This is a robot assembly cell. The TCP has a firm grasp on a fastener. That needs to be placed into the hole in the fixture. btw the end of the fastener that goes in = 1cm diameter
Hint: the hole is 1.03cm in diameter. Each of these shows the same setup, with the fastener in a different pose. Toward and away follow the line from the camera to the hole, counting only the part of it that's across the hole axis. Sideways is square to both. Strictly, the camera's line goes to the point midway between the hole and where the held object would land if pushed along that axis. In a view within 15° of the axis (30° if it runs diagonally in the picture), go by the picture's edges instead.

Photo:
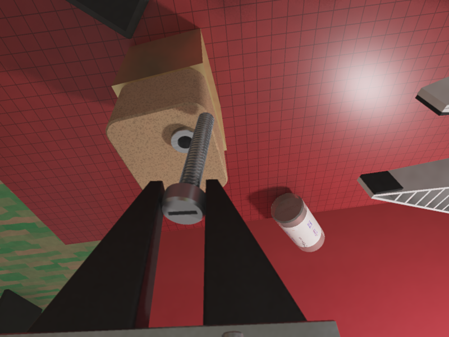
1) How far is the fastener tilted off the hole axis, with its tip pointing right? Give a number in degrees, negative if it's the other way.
11

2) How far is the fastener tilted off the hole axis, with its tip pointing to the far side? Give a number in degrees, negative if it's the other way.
-2

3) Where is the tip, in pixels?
(206,118)

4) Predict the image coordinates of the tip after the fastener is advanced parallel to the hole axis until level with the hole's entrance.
(206,117)

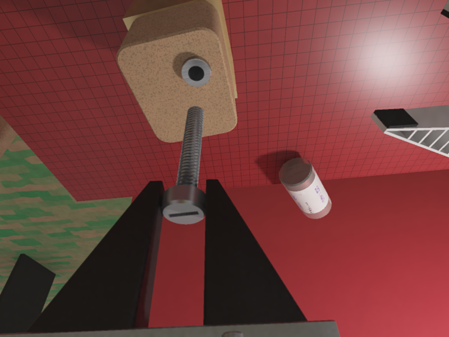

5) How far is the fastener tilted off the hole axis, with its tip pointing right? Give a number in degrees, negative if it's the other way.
2

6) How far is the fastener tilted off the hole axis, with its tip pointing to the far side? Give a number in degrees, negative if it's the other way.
-2

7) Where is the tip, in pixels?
(195,112)

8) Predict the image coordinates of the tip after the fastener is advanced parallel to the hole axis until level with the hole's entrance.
(197,85)

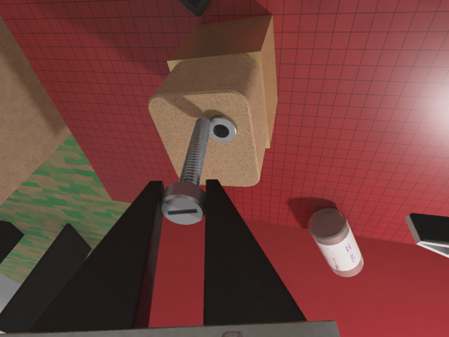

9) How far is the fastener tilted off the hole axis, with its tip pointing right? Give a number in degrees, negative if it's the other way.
-7

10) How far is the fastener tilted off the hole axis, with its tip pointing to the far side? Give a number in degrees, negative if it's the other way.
7

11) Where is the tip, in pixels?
(203,123)

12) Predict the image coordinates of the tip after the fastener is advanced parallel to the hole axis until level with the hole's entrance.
(204,122)

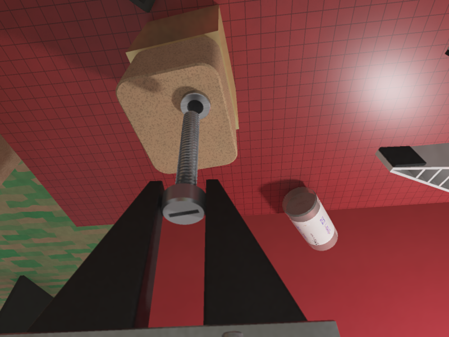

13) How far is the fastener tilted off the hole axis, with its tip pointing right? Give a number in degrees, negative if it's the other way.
-2

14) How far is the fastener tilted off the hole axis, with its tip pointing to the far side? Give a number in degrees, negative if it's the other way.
-3

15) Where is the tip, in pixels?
(191,117)

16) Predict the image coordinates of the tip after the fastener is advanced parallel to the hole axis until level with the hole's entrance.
(193,107)

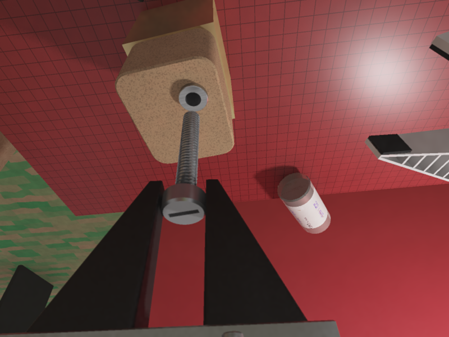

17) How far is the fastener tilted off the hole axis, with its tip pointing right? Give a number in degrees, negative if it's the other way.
0

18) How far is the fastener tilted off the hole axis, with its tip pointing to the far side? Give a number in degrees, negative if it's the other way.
0

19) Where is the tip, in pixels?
(191,117)

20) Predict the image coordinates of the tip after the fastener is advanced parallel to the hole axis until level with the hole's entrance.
(193,99)
